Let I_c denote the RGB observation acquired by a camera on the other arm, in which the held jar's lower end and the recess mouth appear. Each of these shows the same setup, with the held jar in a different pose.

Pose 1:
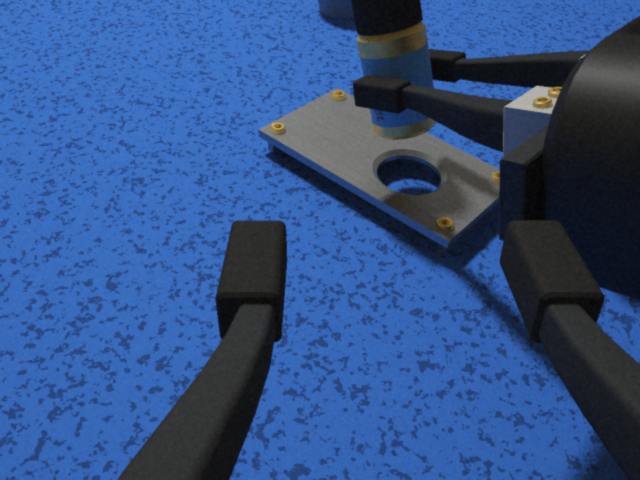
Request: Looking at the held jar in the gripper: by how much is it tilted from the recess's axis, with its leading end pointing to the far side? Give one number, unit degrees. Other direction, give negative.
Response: -10.5
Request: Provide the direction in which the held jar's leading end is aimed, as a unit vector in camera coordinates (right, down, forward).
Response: [0.22, 0.85, 0.48]

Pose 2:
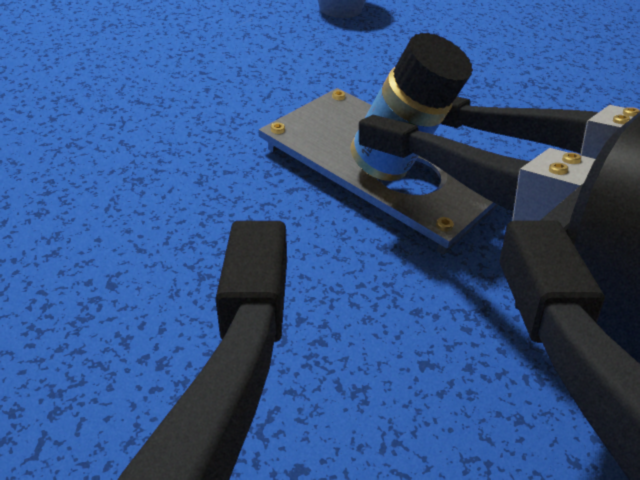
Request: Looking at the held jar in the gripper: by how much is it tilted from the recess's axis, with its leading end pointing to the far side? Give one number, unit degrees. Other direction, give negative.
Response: 5.4
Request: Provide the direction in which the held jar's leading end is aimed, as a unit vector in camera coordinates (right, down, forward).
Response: [-0.34, 0.57, 0.75]

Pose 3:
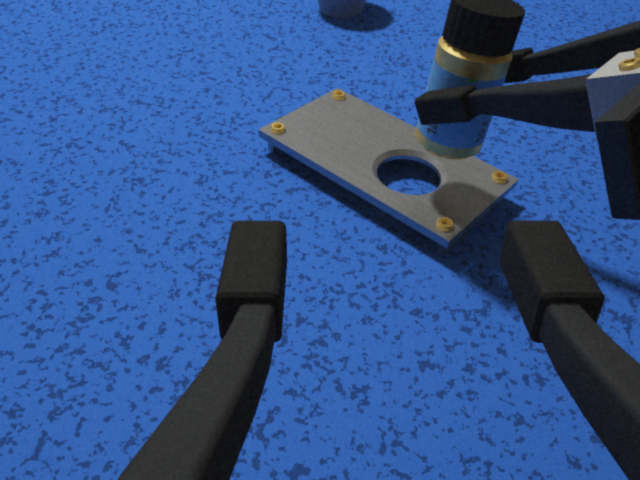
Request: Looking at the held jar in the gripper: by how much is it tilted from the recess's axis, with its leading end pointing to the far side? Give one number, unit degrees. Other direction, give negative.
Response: -5.2
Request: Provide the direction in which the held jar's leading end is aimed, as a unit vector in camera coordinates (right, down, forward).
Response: [-0.13, 0.77, 0.63]

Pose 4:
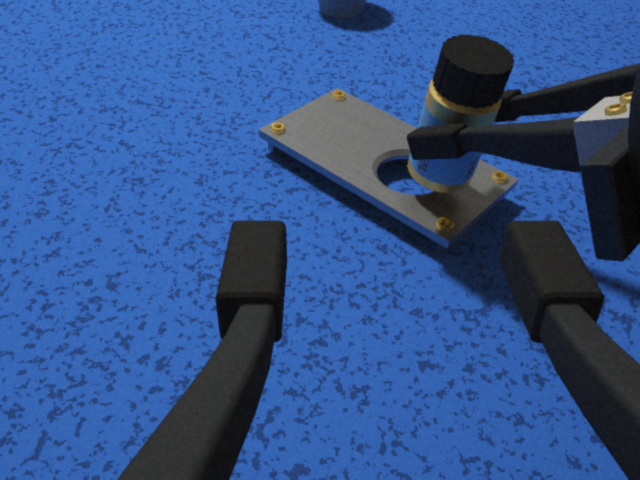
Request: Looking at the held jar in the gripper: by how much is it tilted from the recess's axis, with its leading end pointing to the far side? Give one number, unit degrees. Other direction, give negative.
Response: 3.8
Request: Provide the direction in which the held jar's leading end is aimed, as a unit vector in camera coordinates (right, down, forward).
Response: [-0.10, 0.67, 0.74]

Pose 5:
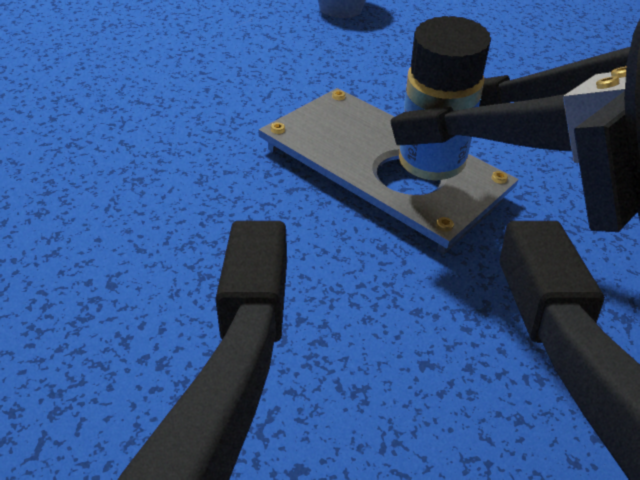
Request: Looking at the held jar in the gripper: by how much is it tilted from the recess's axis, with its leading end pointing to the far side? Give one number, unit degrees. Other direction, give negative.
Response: 6.3
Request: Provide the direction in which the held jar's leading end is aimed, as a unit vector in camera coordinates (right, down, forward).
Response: [0.02, 0.66, 0.75]

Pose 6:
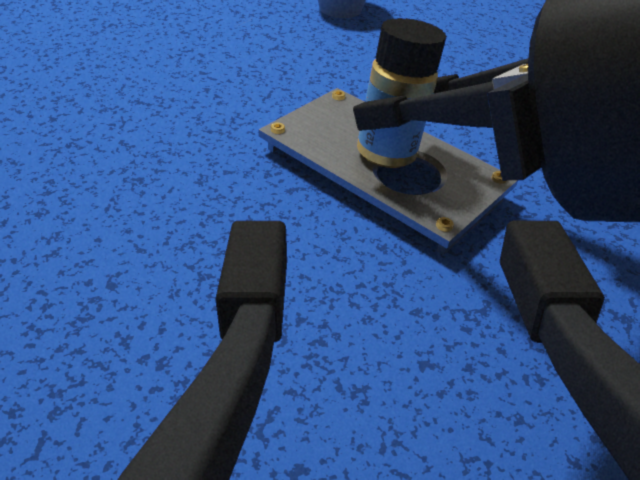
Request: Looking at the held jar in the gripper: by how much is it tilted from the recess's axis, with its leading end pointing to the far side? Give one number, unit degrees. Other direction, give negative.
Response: -4.7
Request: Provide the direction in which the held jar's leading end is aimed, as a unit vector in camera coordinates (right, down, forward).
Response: [-0.13, 0.77, 0.63]

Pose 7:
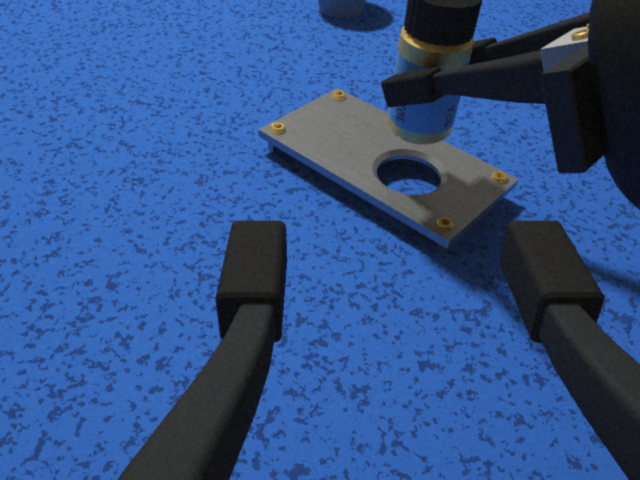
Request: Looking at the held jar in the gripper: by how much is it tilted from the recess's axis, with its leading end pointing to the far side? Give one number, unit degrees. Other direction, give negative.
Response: 0.0
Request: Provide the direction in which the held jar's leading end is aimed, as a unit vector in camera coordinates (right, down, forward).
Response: [-0.06, 0.72, 0.69]

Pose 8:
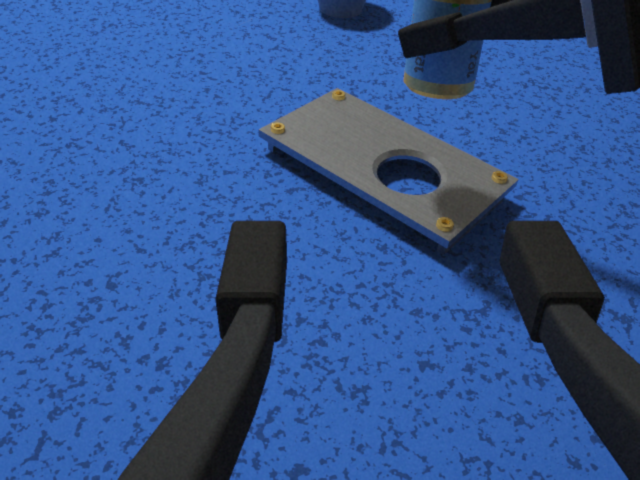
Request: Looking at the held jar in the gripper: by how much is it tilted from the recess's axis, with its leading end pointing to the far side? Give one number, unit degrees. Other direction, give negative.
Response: -11.2
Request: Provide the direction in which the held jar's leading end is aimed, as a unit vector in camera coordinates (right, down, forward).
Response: [-0.06, 0.85, 0.53]
